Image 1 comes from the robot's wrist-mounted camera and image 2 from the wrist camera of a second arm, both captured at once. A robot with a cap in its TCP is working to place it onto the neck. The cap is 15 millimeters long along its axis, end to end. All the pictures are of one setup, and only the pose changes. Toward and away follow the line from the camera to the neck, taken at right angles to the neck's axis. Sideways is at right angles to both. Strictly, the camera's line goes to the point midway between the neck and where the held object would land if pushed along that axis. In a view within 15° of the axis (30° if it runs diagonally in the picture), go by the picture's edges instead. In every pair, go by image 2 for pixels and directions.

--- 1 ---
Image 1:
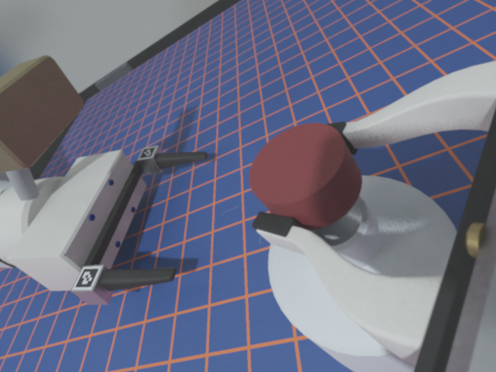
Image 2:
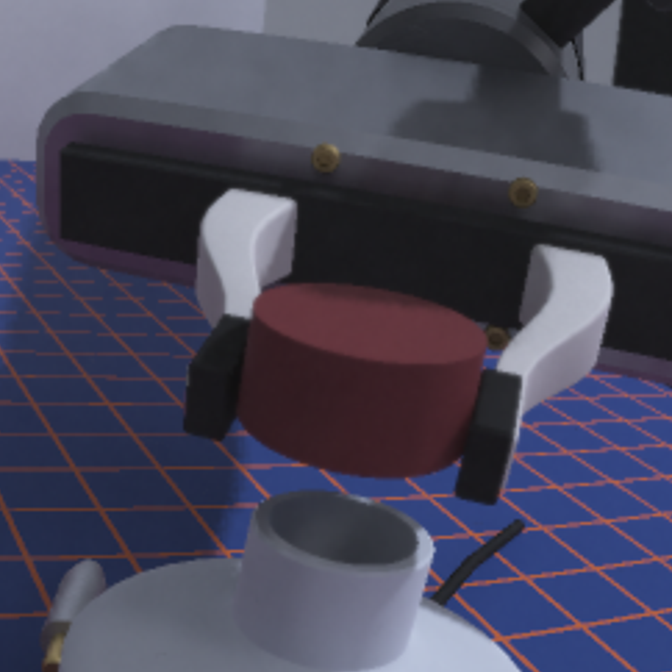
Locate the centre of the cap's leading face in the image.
(350, 427)

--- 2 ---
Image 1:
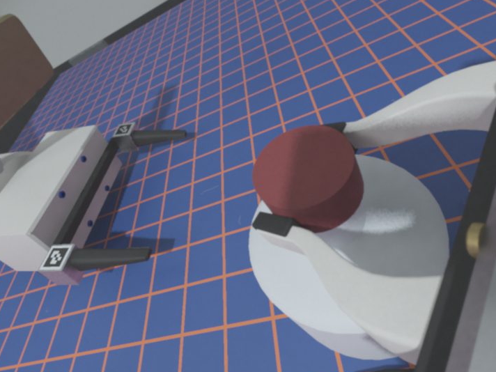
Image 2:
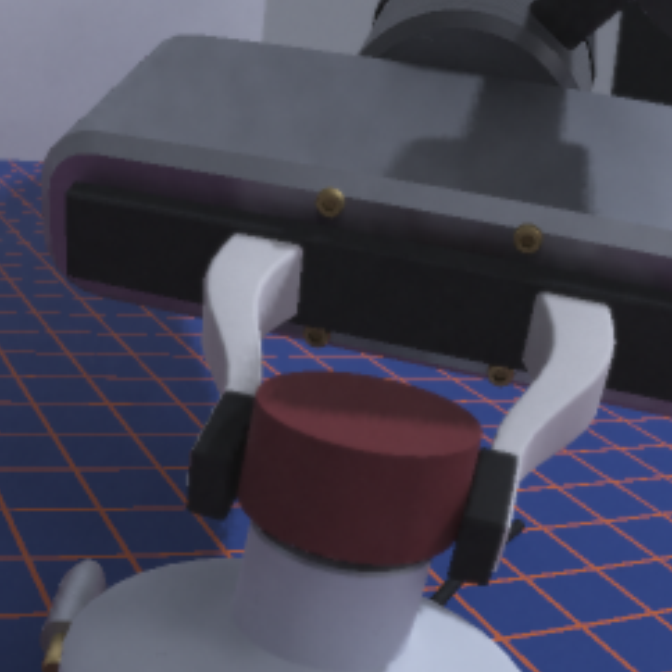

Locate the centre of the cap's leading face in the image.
(347, 512)
